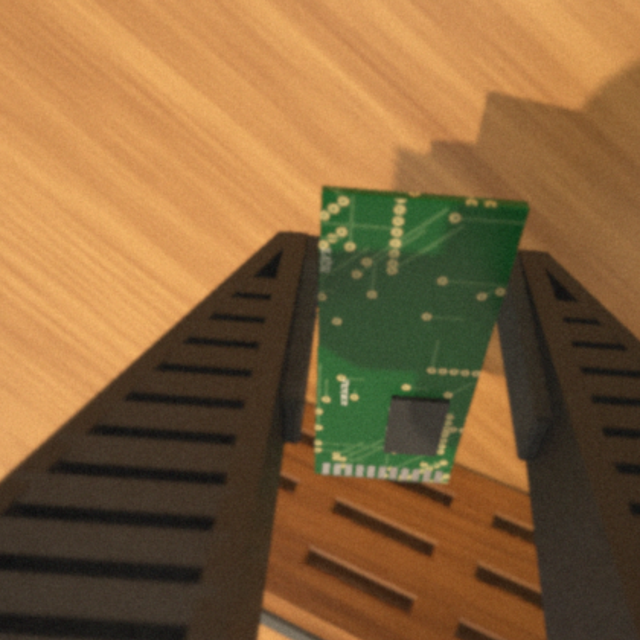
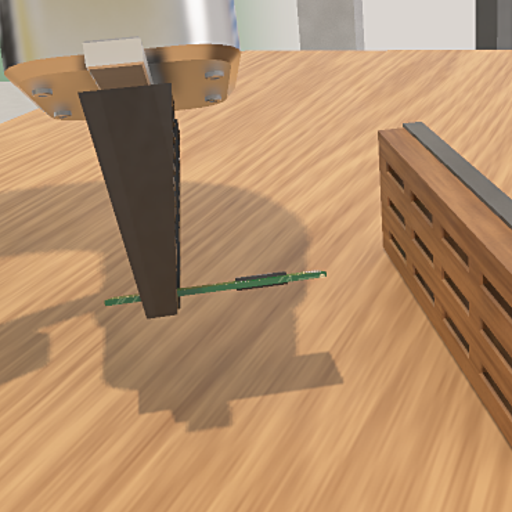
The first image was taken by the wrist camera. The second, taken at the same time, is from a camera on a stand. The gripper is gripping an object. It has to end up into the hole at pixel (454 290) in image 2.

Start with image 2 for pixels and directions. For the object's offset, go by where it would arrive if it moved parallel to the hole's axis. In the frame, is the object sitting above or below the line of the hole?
Above

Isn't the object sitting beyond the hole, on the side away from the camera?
No

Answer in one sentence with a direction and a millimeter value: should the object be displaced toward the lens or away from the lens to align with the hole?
It should be displaced 4.0 mm away from the lens.
